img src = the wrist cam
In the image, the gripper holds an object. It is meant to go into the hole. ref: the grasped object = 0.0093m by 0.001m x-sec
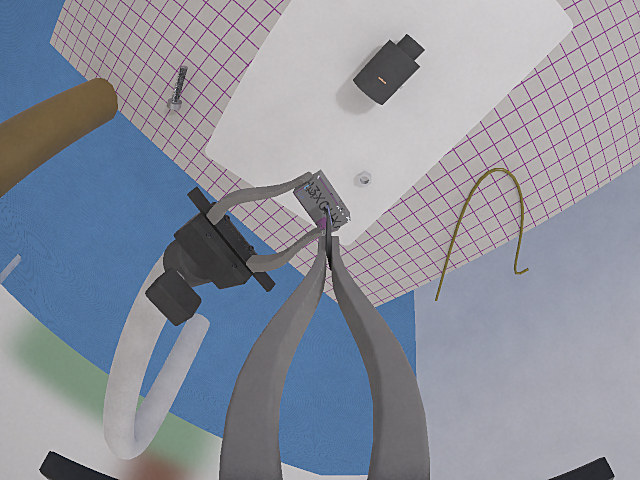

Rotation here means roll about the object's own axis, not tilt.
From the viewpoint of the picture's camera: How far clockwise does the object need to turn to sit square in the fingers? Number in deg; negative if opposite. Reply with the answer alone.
+11
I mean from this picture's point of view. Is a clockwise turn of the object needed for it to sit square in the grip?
yes
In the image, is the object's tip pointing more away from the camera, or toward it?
away
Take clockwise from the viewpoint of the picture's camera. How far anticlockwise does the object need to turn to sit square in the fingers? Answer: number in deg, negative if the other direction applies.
-11
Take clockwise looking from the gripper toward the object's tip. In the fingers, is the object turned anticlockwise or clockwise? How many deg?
11° anticlockwise
